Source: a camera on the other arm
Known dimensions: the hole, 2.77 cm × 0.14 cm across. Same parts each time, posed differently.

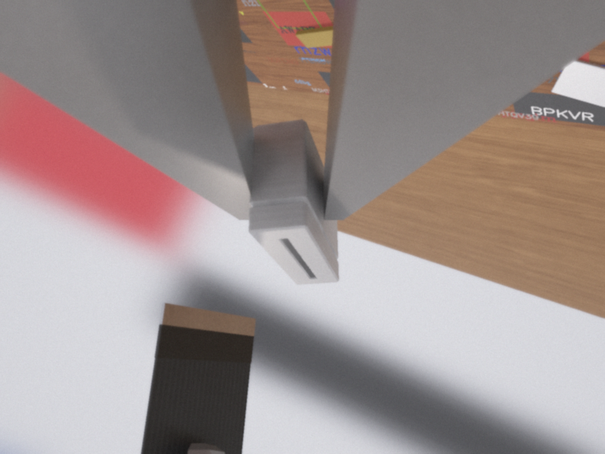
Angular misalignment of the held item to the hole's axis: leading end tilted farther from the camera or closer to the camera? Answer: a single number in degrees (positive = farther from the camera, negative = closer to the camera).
-7

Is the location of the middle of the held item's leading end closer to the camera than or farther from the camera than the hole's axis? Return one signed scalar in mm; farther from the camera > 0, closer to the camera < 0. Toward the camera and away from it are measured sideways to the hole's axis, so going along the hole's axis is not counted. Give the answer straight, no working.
2.5

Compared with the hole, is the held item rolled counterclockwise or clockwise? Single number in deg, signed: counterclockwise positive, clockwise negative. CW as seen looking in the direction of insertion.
20

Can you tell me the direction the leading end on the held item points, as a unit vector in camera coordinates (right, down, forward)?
[0.07, -0.96, 0.26]

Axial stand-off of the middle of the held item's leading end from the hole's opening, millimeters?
10.8 mm

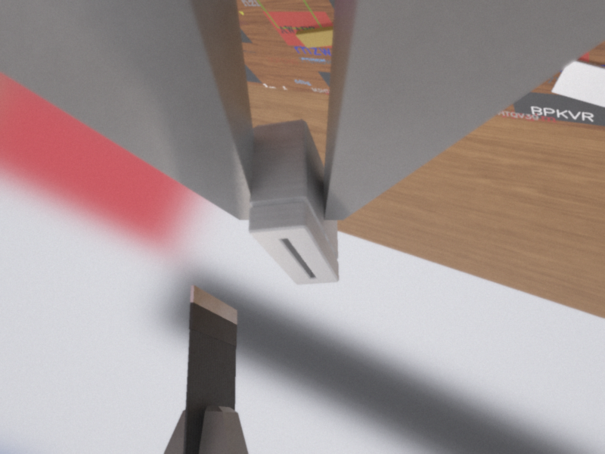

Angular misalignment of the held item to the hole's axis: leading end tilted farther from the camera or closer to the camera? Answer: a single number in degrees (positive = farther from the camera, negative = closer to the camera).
1

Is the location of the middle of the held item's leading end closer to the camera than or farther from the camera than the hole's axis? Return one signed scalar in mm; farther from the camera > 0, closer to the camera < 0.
22.8

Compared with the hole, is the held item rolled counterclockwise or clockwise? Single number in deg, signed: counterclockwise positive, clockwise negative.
1

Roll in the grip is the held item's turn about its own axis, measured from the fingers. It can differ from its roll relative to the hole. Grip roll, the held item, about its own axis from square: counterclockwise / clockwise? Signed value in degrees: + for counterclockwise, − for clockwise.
0

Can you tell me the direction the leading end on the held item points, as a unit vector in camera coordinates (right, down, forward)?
[-0.04, -0.92, 0.39]

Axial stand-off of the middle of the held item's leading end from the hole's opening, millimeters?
3.2 mm

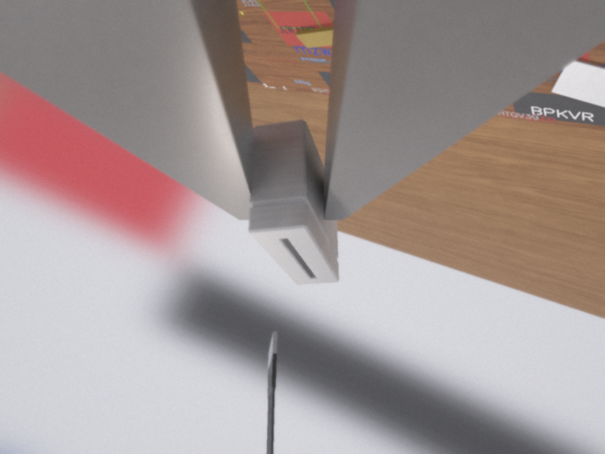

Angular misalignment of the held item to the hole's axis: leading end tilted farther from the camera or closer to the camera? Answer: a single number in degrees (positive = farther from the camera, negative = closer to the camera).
1

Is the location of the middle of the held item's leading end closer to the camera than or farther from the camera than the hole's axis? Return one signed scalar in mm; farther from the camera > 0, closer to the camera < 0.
4.8

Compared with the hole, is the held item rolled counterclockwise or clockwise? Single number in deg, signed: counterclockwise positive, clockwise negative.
-19

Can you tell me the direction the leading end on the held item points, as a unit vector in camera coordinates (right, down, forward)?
[0.00, -0.92, 0.39]

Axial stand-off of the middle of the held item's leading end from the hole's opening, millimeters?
16.9 mm

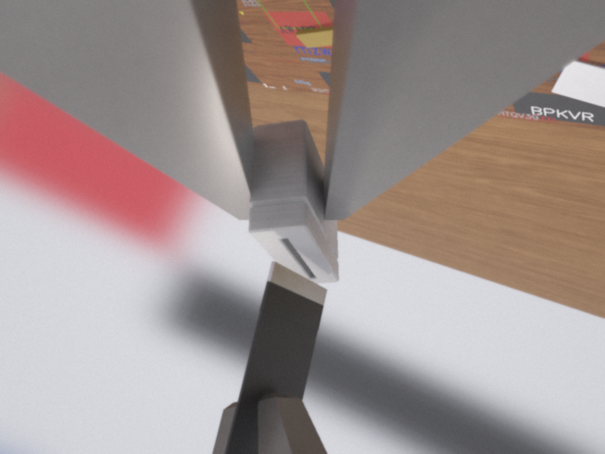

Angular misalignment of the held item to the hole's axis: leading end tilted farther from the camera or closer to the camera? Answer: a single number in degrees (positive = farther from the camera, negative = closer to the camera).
-8

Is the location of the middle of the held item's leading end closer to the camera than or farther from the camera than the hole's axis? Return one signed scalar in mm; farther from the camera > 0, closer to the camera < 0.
2.2

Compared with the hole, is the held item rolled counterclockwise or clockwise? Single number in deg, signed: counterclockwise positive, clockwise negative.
11

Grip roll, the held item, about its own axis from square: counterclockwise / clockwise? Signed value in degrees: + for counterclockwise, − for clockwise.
-8

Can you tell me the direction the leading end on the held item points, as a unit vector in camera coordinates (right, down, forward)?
[0.23, -0.95, 0.23]

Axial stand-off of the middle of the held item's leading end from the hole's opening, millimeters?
2.8 mm

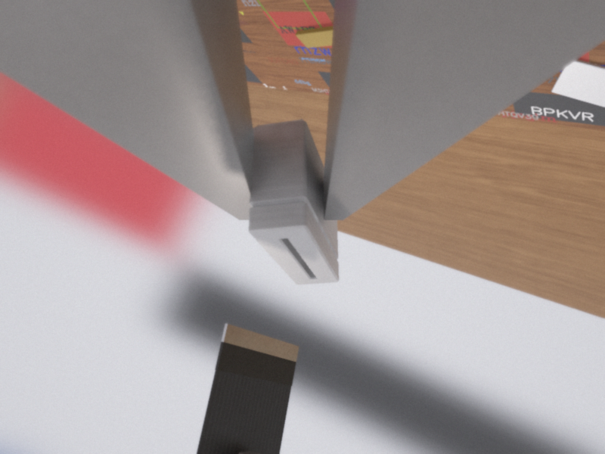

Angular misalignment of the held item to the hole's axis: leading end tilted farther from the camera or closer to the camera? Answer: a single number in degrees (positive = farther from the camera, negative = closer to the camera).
-4

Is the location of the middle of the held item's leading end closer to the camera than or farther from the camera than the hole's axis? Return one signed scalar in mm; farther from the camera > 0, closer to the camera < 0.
18.8

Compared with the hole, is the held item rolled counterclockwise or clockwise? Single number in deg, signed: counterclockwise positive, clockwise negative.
22

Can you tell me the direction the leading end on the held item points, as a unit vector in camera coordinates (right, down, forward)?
[0.17, -0.93, 0.32]

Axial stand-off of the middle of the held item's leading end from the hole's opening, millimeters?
12.8 mm

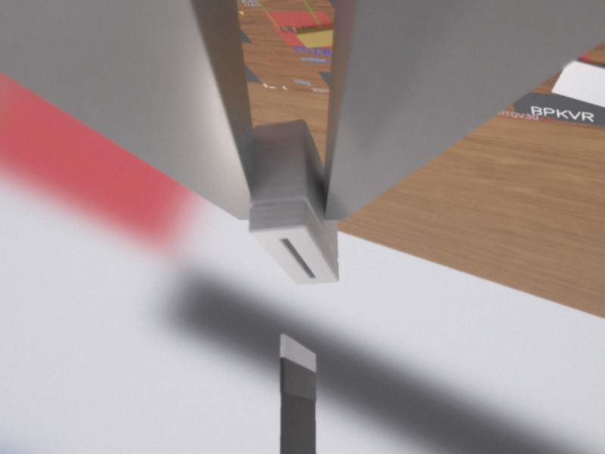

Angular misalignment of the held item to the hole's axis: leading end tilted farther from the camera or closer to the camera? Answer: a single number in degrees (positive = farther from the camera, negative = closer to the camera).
0

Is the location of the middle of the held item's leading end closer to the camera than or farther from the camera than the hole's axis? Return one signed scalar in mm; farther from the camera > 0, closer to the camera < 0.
0.0

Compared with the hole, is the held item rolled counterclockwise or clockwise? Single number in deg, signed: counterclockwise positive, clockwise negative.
0

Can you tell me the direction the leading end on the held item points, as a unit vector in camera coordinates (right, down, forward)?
[0.00, -0.93, 0.38]

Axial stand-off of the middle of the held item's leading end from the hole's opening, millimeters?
18.0 mm

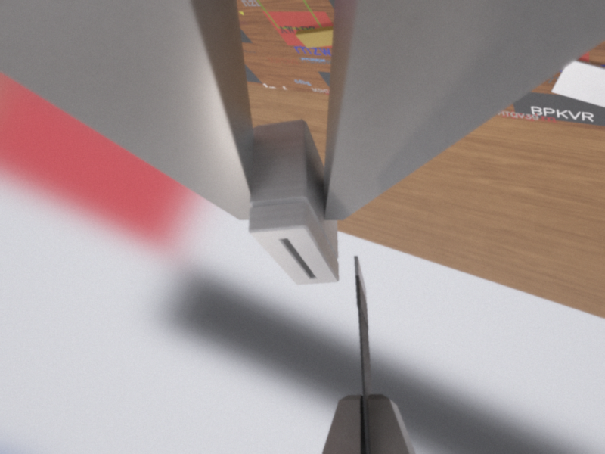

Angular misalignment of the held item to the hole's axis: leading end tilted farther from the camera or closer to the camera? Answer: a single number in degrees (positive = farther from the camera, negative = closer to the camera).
-1

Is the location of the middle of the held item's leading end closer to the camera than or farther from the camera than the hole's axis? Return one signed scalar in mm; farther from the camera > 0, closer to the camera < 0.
3.8

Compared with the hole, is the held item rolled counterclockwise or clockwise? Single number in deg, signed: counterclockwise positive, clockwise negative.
-3

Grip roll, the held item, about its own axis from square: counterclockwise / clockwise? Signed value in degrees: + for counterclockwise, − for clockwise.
-8

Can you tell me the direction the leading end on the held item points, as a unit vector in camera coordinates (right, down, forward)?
[-0.02, -0.93, 0.37]

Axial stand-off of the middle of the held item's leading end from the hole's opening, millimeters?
2.1 mm

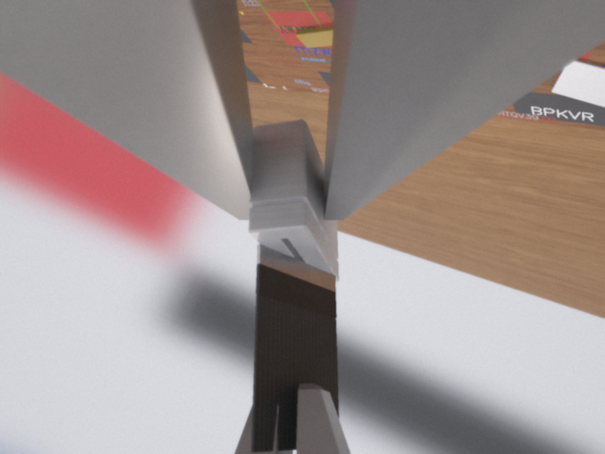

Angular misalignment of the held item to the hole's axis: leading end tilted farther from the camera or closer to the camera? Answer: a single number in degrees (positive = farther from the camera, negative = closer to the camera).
0

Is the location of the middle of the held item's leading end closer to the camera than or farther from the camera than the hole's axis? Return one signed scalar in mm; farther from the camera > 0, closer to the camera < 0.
-0.2

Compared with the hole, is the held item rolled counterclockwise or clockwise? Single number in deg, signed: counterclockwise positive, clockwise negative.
23

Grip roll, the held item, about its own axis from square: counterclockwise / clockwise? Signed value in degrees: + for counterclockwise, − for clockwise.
23

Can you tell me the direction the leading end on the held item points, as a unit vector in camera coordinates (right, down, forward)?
[0.00, -0.93, 0.38]

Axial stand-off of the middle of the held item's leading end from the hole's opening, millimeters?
0.1 mm
